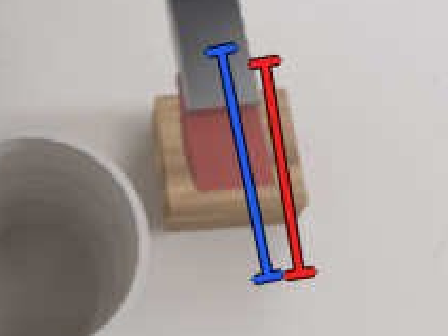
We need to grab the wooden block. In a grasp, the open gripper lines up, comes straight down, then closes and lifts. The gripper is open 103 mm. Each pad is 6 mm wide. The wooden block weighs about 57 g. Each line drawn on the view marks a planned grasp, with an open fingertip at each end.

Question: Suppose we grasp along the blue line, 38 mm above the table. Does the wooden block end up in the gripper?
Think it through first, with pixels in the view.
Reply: Open fingertips: (221, 50) and (268, 277)
Way in: clear.
Between the pads: nothing. They close 9 mm short of it.
Answer: No
